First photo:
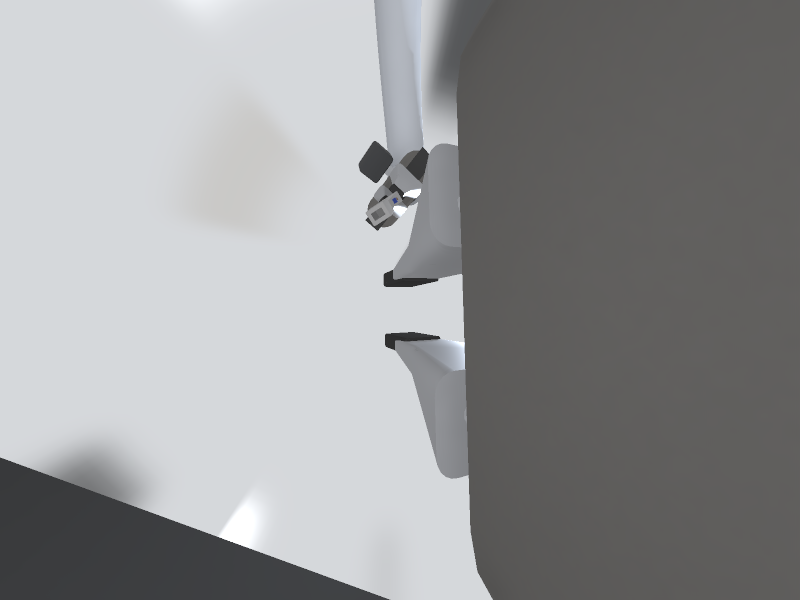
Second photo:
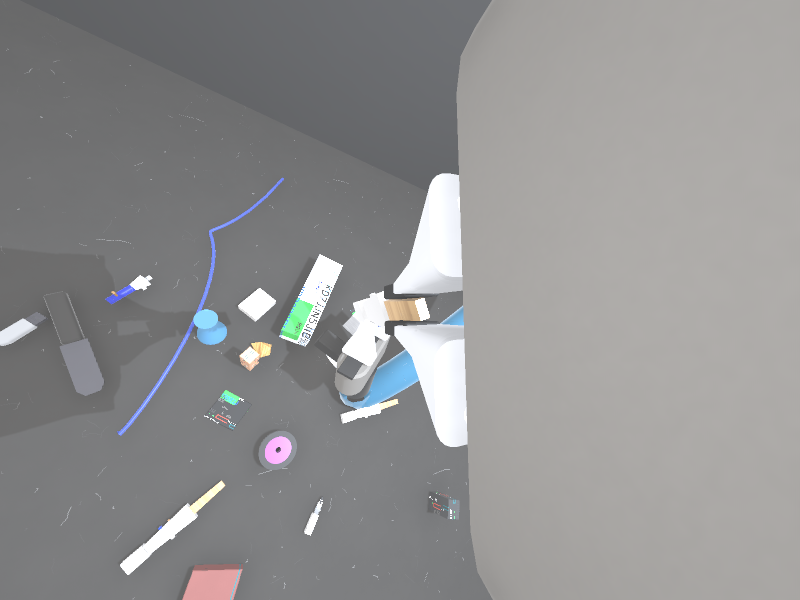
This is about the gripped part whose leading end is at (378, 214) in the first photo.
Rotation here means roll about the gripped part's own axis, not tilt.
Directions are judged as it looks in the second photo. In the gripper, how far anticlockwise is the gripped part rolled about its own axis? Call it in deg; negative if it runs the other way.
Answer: 17.2
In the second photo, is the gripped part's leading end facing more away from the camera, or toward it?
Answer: Away
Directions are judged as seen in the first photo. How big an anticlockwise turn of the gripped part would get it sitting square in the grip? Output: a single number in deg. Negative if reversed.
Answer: 17.2
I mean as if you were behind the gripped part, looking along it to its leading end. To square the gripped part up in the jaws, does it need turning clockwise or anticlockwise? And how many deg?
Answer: Clockwise, 17.2°
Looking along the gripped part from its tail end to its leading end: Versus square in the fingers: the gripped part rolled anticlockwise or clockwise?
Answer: Anticlockwise
